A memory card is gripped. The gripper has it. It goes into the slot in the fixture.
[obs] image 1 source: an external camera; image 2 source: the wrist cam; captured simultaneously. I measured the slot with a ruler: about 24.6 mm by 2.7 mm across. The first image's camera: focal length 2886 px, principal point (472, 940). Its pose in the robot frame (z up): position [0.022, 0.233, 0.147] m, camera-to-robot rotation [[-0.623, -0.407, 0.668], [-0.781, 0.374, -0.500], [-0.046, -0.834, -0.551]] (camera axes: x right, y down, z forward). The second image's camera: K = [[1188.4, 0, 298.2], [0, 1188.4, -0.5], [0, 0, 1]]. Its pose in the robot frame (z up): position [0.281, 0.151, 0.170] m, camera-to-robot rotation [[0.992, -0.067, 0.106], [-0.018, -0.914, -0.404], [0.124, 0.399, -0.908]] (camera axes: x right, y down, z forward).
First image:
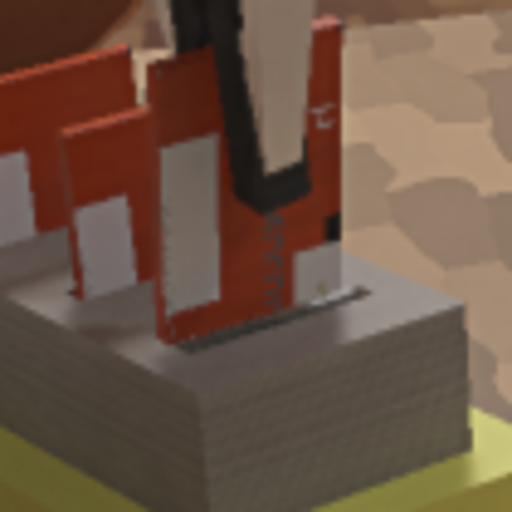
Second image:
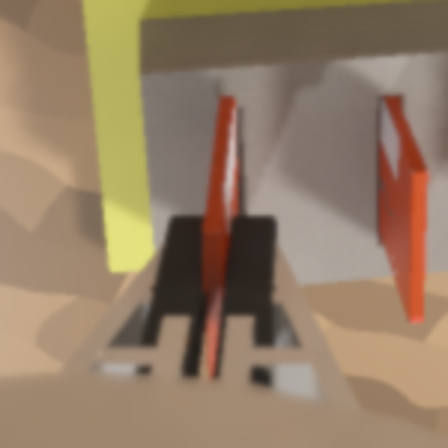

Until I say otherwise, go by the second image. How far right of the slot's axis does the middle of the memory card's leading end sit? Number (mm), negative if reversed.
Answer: -0.1
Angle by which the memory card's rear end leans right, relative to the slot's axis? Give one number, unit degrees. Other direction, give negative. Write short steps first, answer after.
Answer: Leading end at (229, 169)
30 mm back along its center line: (216, 305)
If it were straight, that would be at (247, 303)
The difference has a component of 31.6 px left
At about 8.48 px/mm, that's 31.6 / 8.48 = 3.7 mm
Its rear end leans asin(3.7 / 30) = 7° that way, so its leading end points right
Final answer: -7
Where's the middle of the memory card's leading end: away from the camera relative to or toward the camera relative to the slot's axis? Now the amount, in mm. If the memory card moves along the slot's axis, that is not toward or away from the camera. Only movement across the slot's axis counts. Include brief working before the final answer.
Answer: The second image: leading end at (229, 169), slot at (232, 185)
The first image: leading end at (249, 315), slot at (274, 318)
Let g be the gap along the axis, d the offset away from the second image's camera, and s the offset to the right in the second image
s ≈ -0.1 mm
In the second image it looks -2.3 mm out along the axis: 0.54 g + 0.84 d = -2.3
In the first image it looks 0.5 mm out along the axis: 0.93 g + 0.22 d + 0.29 s = 0.5
Solving: g = 1.4 mm, d = -3.7 mm
Final answer: toward, 3.7 mm
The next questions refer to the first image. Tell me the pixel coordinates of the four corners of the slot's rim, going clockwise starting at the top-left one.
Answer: (179, 344), (353, 287), (367, 293), (192, 351)
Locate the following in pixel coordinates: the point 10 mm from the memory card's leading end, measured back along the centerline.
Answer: (248, 233)
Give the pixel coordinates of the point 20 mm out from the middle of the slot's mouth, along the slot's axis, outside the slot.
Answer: (259, 146)
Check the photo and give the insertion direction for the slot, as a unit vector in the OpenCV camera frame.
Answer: [0.05, 0.83, 0.55]
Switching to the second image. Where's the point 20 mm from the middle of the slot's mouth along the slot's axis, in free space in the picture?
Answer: (243, 269)
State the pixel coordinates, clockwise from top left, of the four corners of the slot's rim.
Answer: (218, 110), (238, 109), (244, 255), (226, 256)
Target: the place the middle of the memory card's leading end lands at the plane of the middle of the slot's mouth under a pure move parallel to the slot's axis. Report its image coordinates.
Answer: (228, 163)
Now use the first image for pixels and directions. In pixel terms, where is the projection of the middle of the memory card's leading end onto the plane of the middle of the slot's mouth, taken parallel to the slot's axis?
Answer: (251, 328)
